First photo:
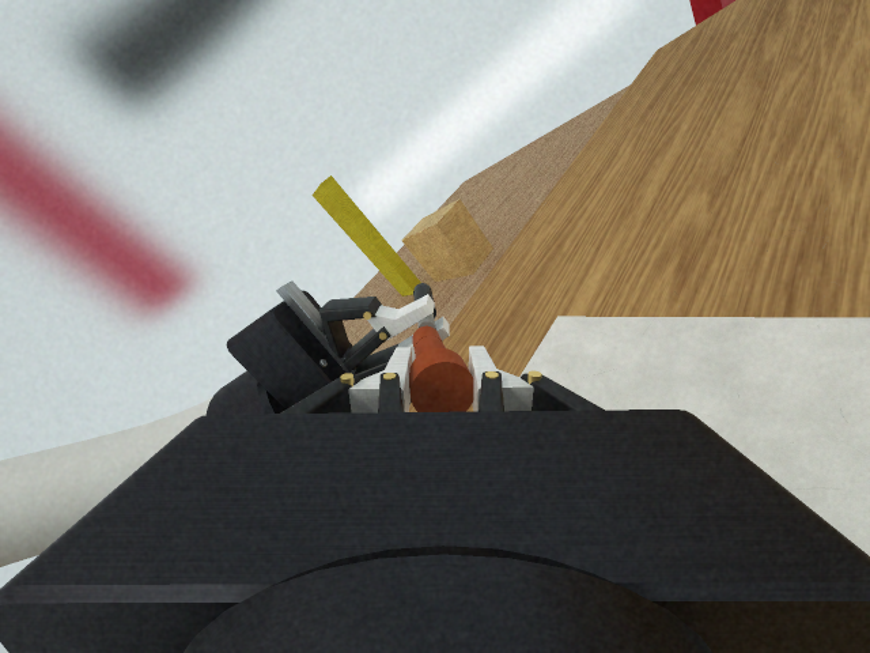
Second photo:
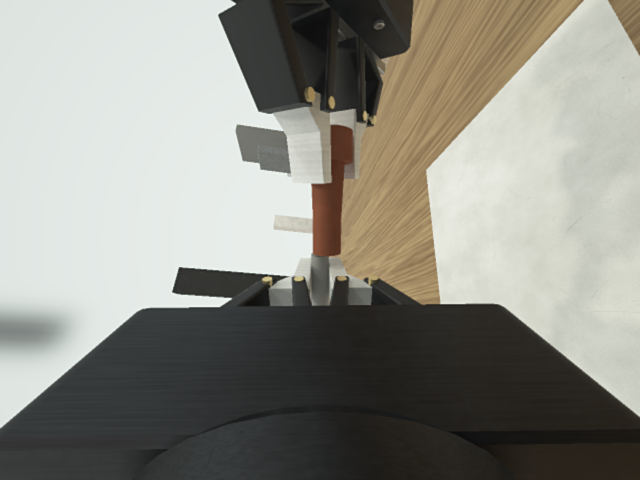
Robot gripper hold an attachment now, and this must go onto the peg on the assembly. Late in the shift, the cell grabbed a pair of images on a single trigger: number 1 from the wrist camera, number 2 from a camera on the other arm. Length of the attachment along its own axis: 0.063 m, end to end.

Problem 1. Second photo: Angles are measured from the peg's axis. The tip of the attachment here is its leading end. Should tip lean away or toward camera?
away
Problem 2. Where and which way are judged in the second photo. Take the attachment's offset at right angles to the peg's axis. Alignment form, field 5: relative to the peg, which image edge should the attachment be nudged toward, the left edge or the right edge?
Left edge
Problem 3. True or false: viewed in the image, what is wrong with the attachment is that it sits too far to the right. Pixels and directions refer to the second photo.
True
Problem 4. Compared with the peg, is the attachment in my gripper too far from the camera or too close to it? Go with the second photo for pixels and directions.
It's too close to the camera.
